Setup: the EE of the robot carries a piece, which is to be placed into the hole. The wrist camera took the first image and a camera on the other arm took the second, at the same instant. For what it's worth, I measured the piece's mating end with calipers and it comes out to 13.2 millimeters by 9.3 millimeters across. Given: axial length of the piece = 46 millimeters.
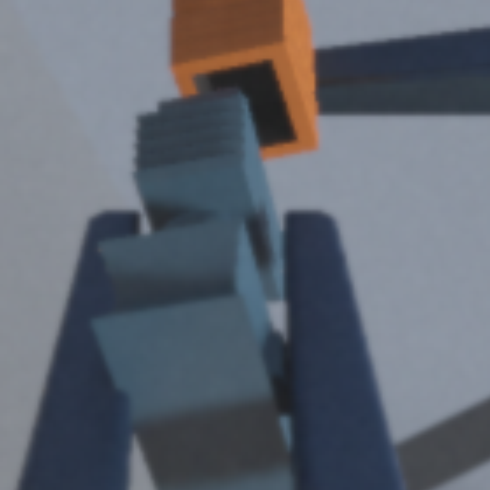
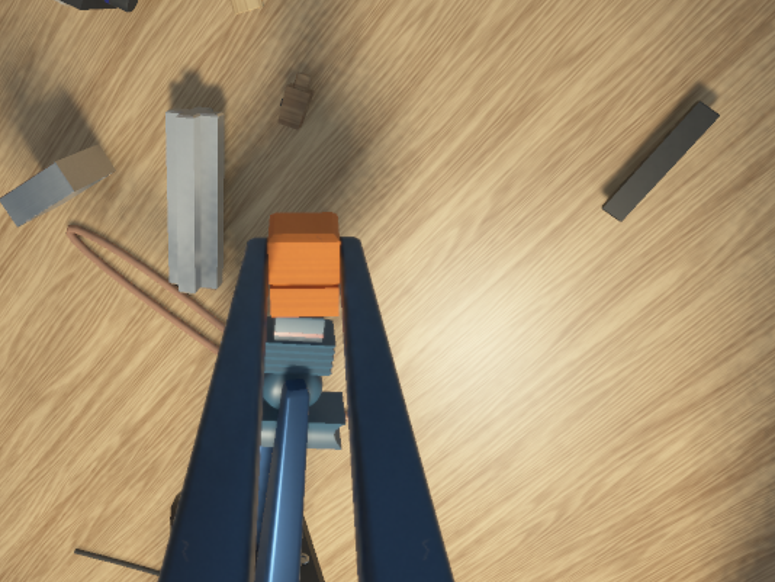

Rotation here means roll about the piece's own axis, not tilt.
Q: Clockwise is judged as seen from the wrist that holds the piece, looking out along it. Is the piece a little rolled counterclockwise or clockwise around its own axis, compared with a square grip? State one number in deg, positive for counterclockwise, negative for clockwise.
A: 13

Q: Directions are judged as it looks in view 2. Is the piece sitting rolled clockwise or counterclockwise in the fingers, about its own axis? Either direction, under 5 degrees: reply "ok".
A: Clockwise

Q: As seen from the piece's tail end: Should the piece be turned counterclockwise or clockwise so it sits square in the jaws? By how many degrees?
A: Clockwise, 13 degrees

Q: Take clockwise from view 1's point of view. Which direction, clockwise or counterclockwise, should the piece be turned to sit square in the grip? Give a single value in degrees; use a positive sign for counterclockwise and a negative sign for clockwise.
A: -13
